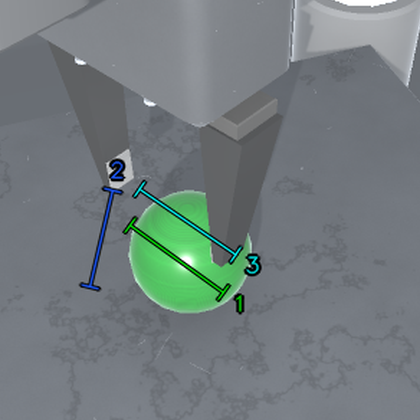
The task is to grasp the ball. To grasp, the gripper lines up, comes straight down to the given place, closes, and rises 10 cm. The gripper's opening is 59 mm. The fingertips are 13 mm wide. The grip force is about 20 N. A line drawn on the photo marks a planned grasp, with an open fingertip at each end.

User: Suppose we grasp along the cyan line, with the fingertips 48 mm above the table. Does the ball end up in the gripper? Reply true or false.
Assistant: false
